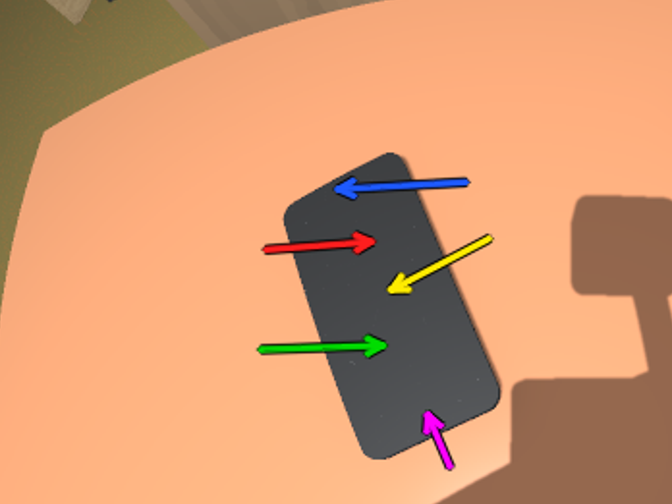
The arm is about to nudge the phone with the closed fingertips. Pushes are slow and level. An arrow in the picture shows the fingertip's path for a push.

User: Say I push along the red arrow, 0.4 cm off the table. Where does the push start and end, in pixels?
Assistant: From [266, 249] to [371, 241]

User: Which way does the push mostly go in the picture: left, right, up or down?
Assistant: right

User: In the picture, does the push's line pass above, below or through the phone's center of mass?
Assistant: Above it

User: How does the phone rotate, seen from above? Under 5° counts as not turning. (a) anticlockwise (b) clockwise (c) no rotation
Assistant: b
